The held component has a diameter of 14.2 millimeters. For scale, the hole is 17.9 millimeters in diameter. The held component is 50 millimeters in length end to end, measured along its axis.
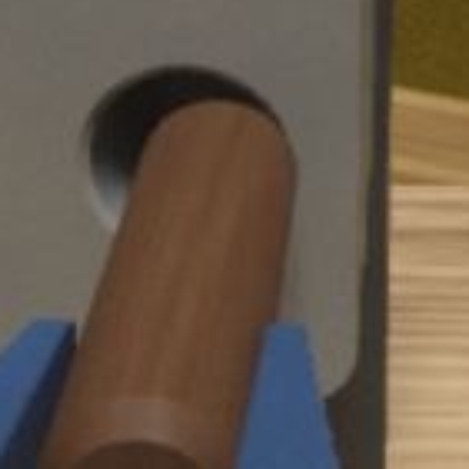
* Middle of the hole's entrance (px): [185, 164]
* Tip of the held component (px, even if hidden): [222, 162]
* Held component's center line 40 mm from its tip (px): [160, 415]
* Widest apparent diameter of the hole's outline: 195 px
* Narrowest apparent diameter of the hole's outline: 175 px
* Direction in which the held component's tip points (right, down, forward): [-0.02, -0.35, 0.94]
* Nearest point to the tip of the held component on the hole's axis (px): [183, 169]
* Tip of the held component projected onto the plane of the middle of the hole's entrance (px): [223, 157]
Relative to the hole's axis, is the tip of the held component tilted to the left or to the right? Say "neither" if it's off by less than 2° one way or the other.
neither
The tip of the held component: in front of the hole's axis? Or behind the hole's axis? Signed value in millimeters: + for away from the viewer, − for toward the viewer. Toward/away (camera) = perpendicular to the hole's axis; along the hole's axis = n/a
-1.7
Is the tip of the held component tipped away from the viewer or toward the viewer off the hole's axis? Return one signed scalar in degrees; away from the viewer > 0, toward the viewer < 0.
-1.5
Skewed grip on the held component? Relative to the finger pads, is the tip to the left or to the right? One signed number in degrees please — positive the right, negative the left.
-0.1
